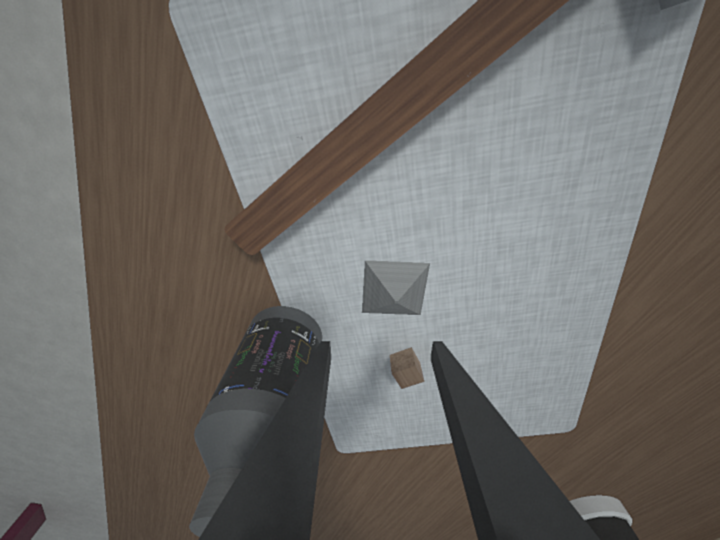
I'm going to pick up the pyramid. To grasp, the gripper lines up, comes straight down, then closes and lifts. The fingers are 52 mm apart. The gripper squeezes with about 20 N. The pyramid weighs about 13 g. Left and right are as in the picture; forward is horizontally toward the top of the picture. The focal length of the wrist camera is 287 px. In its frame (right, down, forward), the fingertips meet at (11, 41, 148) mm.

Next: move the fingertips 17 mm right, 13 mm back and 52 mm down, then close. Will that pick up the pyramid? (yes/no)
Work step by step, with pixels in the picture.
Open fingertips: (363, 308) and (437, 308)
Their height above the table: 27 mm
Way in: clear.
Between the pads: nothing. They close 10 mm short of it.
Answer: no
